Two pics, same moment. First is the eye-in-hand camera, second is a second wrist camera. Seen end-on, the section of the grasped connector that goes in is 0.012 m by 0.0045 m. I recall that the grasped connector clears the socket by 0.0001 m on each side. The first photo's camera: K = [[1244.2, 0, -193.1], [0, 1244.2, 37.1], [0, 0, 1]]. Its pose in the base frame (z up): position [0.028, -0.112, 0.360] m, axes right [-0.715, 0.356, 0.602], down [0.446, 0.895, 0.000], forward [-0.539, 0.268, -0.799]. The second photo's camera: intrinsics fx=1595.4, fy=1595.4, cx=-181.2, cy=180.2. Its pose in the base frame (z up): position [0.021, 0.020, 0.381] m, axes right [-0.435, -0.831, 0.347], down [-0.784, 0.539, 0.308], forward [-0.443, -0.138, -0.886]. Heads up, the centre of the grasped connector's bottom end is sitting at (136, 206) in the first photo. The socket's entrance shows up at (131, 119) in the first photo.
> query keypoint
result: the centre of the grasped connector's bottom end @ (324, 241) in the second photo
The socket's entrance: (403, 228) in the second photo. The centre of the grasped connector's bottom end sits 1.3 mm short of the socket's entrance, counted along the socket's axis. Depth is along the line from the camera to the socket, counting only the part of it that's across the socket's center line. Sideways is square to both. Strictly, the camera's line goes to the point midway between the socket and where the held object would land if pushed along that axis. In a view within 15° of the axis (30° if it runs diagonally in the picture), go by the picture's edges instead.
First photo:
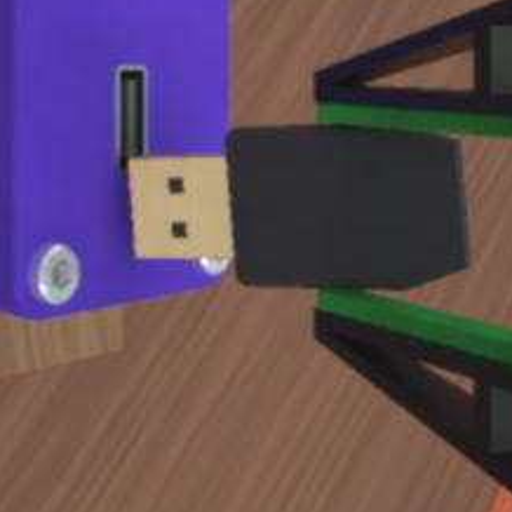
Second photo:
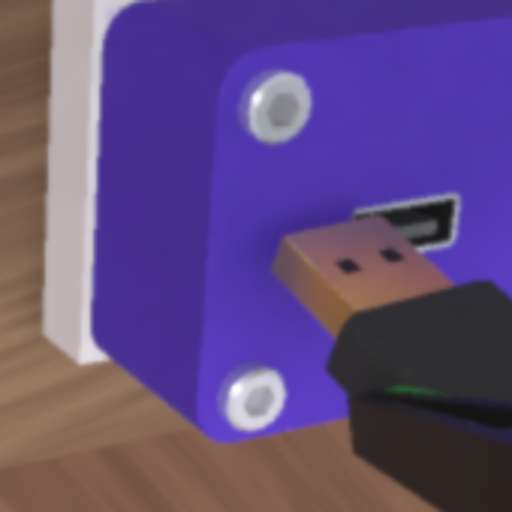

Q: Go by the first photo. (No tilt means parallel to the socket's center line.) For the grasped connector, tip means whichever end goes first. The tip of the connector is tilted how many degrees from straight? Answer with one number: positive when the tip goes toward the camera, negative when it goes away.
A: +19°
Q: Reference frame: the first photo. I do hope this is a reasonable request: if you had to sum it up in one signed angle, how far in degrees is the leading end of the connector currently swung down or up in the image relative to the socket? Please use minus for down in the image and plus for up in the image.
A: -7°
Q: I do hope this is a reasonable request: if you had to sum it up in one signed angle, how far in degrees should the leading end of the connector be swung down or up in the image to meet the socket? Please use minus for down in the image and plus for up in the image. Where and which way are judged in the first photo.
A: +7°
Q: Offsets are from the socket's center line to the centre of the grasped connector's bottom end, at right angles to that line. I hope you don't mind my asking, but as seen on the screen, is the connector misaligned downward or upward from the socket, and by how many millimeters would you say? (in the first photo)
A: Downward, 10 mm
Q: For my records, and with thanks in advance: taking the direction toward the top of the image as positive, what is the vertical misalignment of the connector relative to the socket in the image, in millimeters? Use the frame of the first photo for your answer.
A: -10 mm
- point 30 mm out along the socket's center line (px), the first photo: (366, 134)
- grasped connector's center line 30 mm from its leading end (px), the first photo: (407, 204)
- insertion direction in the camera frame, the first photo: [-0.60, 0.00, 0.80]
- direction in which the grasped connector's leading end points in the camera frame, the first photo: [-0.83, 0.08, 0.55]
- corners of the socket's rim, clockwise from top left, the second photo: (354, 214), (456, 197), (450, 241), (350, 259)
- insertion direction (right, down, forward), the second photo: [-0.35, -0.31, 0.89]
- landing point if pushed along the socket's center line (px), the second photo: (316, 236)
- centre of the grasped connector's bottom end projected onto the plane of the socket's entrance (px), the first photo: (127, 205)
